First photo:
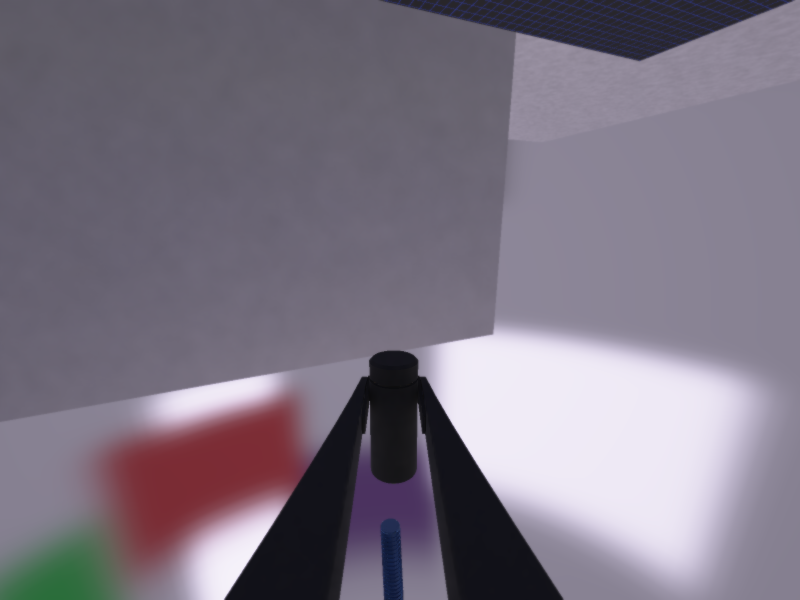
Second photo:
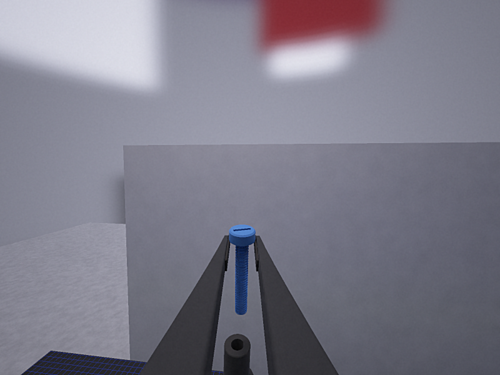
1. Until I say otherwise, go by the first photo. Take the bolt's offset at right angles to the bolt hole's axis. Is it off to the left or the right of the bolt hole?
left

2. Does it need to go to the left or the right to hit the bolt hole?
right

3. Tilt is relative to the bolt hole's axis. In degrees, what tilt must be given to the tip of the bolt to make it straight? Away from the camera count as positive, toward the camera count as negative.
-6°

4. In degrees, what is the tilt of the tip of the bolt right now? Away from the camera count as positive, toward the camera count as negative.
+6°

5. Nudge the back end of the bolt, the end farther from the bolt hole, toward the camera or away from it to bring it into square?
Away from it

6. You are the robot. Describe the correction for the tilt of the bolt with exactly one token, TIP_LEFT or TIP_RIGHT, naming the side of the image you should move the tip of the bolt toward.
TIP_RIGHT

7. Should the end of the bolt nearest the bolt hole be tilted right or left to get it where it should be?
right

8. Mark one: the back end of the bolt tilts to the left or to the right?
right
